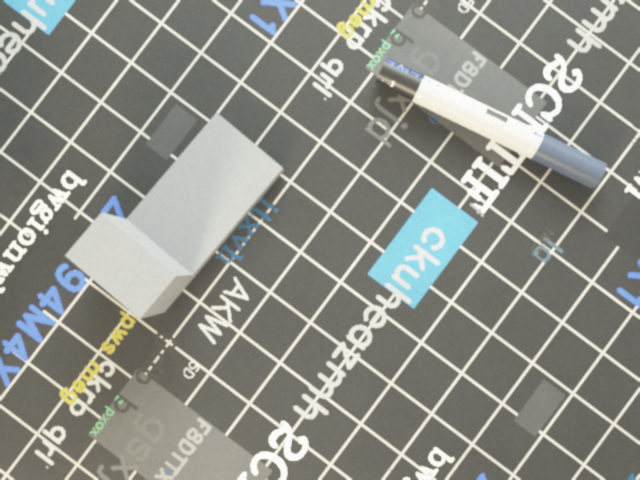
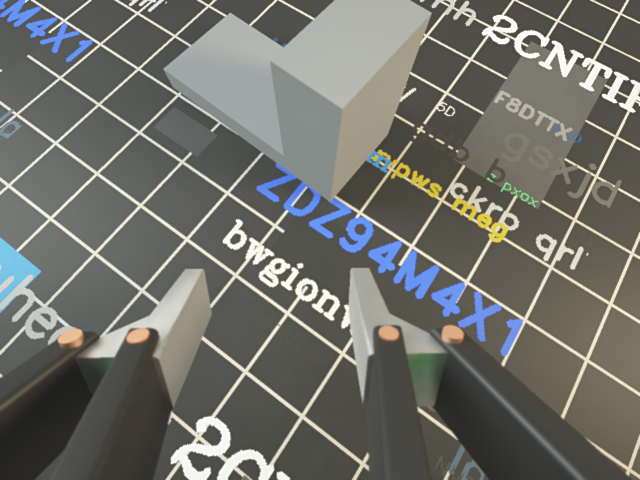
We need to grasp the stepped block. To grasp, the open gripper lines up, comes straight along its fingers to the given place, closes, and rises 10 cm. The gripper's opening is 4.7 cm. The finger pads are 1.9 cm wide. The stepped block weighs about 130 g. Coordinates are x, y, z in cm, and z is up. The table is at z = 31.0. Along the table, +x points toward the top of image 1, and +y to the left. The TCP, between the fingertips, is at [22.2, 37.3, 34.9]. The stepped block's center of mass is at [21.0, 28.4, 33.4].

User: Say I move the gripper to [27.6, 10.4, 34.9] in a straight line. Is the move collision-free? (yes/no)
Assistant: no
